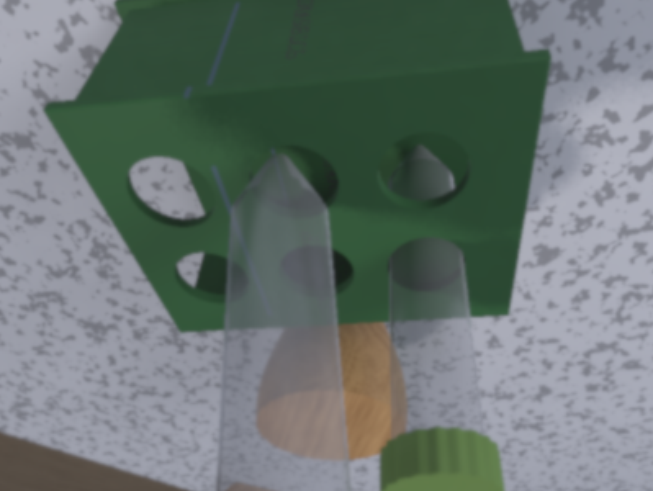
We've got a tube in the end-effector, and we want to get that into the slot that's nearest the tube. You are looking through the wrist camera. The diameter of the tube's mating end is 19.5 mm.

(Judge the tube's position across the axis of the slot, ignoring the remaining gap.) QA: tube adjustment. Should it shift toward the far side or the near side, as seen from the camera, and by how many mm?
Far side, 5.3 mm

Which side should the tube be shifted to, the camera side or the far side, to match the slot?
The far side, 5.3 mm.

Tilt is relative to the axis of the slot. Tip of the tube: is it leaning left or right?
Left.

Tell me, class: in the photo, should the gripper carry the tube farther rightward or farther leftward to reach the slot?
It should carry it farther rightward.

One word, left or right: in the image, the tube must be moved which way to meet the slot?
right

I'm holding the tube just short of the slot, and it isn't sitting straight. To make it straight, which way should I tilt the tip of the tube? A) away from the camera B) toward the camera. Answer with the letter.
A

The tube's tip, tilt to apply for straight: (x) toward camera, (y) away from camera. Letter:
y
